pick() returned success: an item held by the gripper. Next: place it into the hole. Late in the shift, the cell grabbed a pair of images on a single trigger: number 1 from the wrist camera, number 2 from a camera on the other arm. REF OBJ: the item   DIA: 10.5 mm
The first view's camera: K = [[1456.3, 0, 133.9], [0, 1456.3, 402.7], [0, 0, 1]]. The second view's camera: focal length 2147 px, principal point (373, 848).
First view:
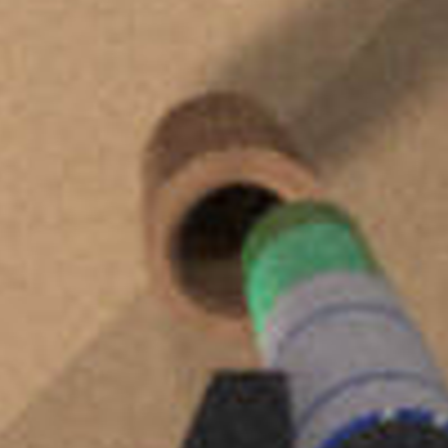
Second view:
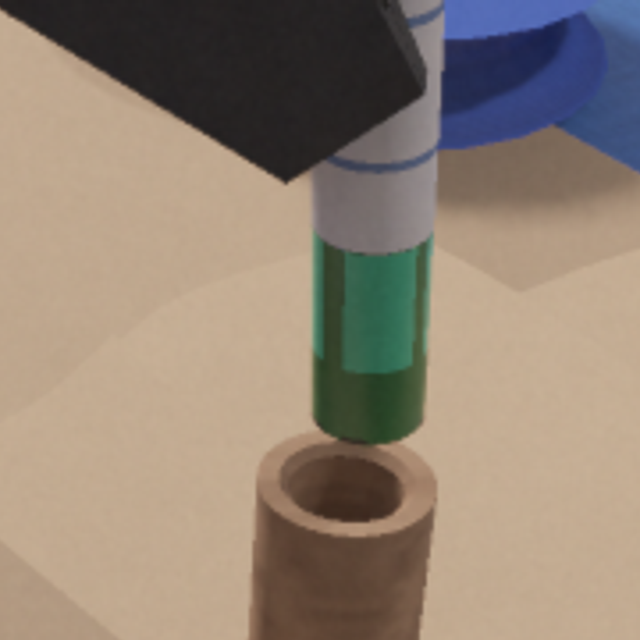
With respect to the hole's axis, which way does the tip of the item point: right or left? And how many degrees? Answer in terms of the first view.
0 degrees
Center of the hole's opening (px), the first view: (241, 247)
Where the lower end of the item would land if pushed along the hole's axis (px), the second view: (358, 509)
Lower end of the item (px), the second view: (367, 416)
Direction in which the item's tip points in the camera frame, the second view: [-0.02, 0.71, 0.71]
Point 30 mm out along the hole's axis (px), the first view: (272, 345)
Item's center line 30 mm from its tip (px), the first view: (359, 400)

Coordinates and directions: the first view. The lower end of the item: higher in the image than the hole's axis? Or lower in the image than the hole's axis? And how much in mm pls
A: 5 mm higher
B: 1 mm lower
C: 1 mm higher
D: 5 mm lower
C

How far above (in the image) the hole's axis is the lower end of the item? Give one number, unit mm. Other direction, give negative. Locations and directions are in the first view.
1
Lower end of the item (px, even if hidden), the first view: (306, 260)
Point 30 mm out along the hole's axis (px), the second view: (373, 196)
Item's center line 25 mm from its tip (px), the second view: (374, 161)
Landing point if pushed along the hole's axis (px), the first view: (292, 231)
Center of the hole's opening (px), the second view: (347, 481)

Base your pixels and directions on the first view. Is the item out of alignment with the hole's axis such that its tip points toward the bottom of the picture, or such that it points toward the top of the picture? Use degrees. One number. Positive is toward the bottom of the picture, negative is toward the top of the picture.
-3

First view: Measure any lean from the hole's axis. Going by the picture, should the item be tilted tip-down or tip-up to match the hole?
tip-down

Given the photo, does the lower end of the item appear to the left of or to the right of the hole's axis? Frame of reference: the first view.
Right

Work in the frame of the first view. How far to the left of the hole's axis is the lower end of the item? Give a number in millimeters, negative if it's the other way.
-4
